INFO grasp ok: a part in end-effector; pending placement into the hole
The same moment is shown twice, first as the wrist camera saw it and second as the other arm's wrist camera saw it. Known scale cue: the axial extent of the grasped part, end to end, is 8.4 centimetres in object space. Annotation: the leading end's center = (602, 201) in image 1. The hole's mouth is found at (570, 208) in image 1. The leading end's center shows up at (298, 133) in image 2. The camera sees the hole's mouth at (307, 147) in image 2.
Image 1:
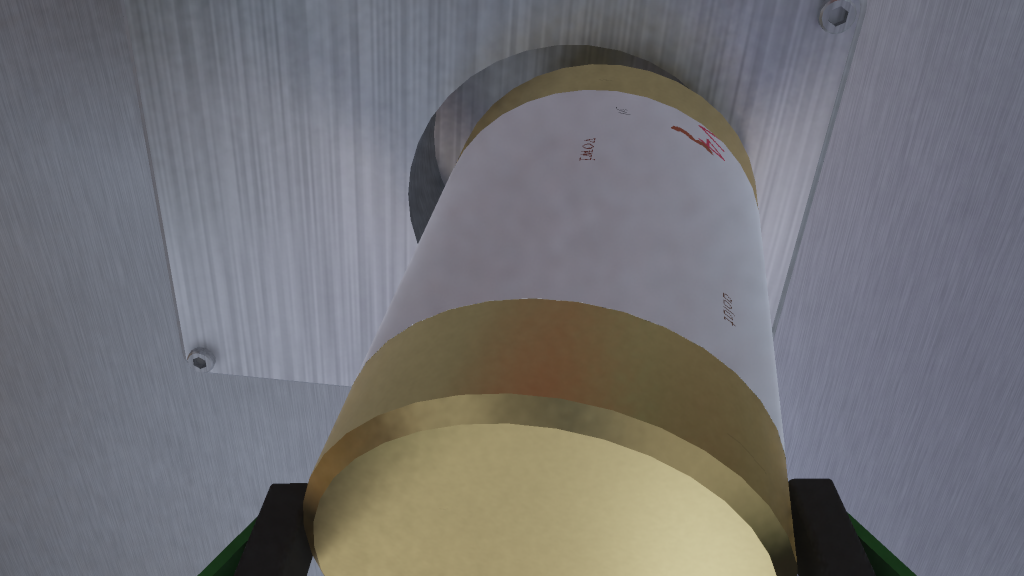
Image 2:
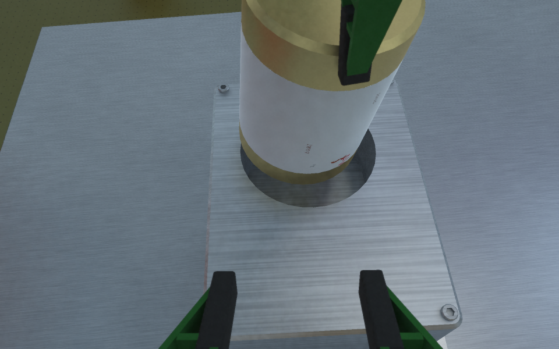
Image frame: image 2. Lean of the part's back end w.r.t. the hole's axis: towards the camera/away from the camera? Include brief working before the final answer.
If it were straight, the part would be seen about 38° from end-on
It's seen about 34° from end-on
Its back end leans 38 - 34 = 4° towards the camera, so its leading end points away from the camera
Final answer: towards
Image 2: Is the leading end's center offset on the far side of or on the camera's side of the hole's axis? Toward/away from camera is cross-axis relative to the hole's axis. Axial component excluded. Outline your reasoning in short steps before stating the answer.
Image 2: leading end at (298, 133), hole at (307, 147)
Image 1: leading end at (602, 201), hole at (570, 208)
Let g be the gap along the axis, d the offset away from image 2's camera, and s the offset to the right in image 2
s ≈ -4.8 mm
In image 2 it looks 6.6 mm out along the axis: 0.59 g + 0.81 d + 0.02 s = 6.6
In image 1 it looks 6.1 mm across the axis (right is positive): 0.98 d - 0.18 s = 6.1
Solving: g = 4.0 mm, d = 5.3 mm
Final answer: far side
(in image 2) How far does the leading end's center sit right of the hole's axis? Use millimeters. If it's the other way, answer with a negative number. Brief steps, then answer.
Leading end at (298, 133), hole at (307, 147)
Gap along the axis ≈ 4.0 mm
Pushed straight in, it lands at (298, 138)
Its miss has a component of 9.9 px left
Scale that way ≈ 2.06 px/mm
Offset = 9.9 / 2.06 = 4.8 mm
Final answer: -4.8
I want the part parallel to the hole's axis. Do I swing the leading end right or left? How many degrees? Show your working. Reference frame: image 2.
Leading end at (298, 133)
50 mm back along its center line: (316, 60)
If it were straight, that would be at (300, 51)
The difference has a component of 16.4 px right
At about 2.66 px/mm, that's 16.4 / 2.66 = 6.2 mm
Its back end leans asin(6.2 / 50) = 7° that way, so its leading end points left
Final answer: right, 7°
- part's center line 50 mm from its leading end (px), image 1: (571, 380)
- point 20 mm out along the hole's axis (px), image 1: (568, 258)
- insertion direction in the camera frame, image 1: [0.07, -0.52, 0.85]
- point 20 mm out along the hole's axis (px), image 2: (309, 120)
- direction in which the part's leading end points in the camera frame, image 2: [-0.10, 0.46, 0.88]
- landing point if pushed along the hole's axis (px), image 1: (602, 192)
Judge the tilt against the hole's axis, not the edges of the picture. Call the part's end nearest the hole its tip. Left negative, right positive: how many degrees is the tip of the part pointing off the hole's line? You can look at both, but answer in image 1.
6°
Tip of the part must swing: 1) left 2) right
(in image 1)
1
